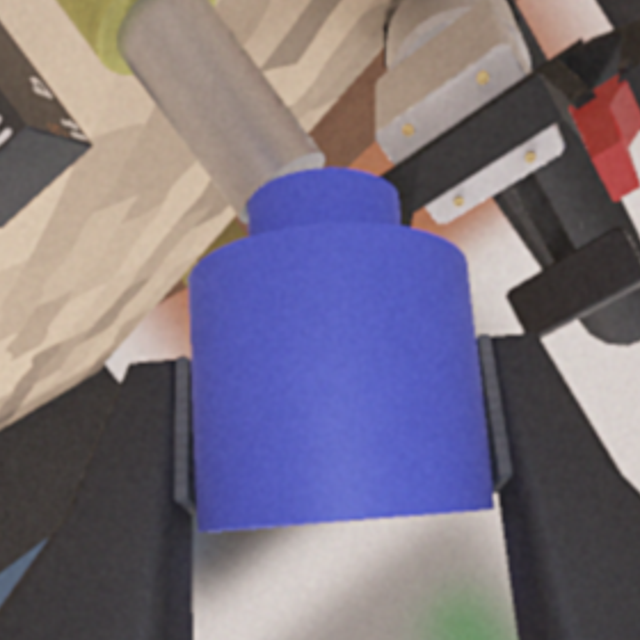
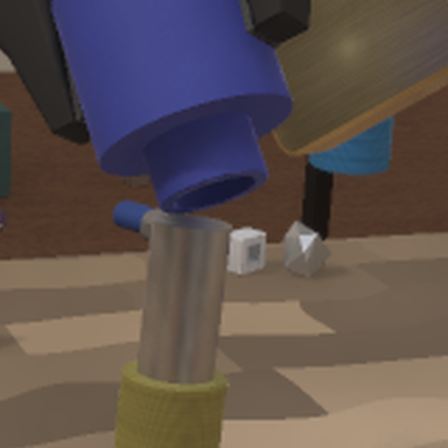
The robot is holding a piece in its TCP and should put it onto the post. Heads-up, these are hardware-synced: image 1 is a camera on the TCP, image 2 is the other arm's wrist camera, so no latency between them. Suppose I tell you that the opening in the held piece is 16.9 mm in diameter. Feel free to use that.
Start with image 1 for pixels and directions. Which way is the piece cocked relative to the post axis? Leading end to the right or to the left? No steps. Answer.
Right
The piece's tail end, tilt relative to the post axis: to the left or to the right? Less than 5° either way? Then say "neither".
Left
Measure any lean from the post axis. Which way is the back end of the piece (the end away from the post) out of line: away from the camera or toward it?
Toward it
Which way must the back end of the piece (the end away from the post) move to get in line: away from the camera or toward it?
Away from the camera
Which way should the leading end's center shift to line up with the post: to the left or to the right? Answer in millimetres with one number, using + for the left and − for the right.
3
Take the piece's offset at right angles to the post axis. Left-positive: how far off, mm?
-3 mm
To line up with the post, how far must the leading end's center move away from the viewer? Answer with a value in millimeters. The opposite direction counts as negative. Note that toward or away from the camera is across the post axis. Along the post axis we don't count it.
2
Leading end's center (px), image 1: (322, 205)
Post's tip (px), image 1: (282, 189)
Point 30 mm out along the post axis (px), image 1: (400, 349)
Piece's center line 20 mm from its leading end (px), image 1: (332, 335)
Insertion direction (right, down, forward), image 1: [-0.59, -0.81, 0.00]
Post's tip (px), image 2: (192, 222)
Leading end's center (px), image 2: (214, 193)
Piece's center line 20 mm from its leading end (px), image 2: (184, 100)
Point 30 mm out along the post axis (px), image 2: (209, 69)
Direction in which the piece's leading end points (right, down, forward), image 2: [0.29, 0.93, -0.22]
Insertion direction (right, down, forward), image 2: [-0.10, 0.97, 0.20]
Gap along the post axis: 6 mm
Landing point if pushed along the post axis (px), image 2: (211, 224)
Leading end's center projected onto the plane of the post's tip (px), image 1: (298, 172)
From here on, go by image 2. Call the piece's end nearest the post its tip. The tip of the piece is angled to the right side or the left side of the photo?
It is angled to the right side.
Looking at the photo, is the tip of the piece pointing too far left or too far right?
It's pointing too far right.
